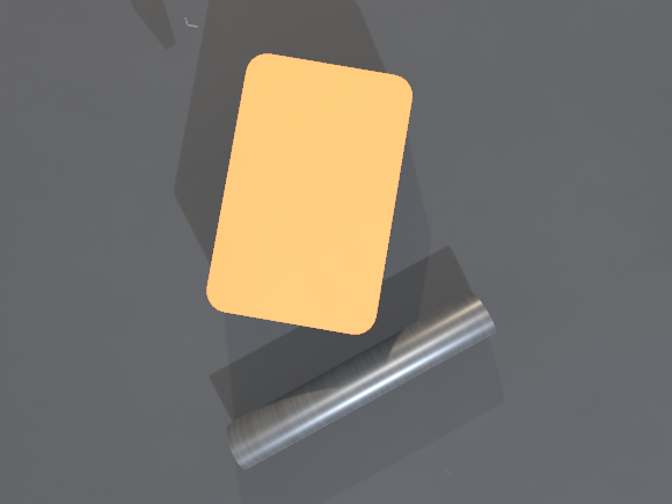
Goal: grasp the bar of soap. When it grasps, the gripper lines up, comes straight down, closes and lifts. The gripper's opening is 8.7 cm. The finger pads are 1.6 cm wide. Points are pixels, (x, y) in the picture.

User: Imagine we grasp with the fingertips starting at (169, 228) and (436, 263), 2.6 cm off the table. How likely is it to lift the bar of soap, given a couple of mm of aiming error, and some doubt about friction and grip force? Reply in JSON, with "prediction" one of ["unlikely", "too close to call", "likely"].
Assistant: {"prediction": "too close to call"}
